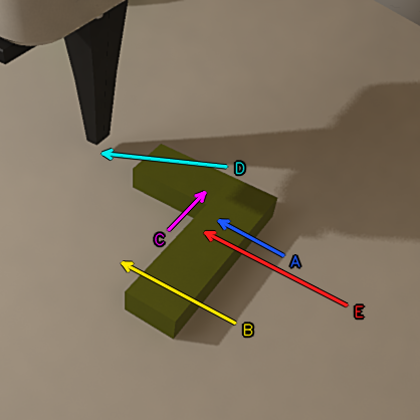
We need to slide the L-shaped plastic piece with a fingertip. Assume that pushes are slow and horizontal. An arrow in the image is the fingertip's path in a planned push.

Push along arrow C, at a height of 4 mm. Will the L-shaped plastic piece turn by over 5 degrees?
Yes
